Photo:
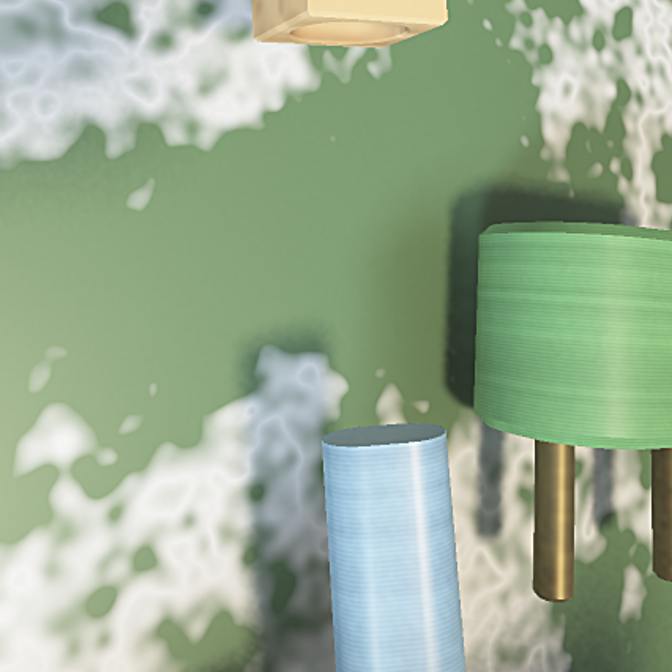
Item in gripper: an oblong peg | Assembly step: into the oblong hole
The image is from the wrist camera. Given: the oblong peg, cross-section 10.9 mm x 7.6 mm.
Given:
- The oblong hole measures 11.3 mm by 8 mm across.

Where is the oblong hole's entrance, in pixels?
[349, 33]
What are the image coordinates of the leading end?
[384, 434]
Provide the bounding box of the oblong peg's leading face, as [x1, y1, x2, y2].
[322, 423, 445, 446]
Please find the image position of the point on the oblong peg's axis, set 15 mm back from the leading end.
[397, 619]
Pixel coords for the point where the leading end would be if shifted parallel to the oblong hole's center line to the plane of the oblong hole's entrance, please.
[355, 34]
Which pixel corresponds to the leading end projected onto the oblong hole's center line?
[378, 436]
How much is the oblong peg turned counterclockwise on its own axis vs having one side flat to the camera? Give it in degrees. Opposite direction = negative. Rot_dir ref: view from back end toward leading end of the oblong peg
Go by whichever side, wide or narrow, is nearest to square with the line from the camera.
-3.3
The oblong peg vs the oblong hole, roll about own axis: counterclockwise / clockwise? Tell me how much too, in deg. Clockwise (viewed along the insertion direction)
Counterclockwise, 28.2°
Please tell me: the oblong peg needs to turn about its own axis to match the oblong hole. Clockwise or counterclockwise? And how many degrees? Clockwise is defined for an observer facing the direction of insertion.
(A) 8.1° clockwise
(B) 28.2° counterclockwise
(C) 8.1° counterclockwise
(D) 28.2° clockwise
D
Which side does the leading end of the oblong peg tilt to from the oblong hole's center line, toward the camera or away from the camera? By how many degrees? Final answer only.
Away, 1.2°
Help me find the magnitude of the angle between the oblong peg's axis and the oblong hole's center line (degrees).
1.2°
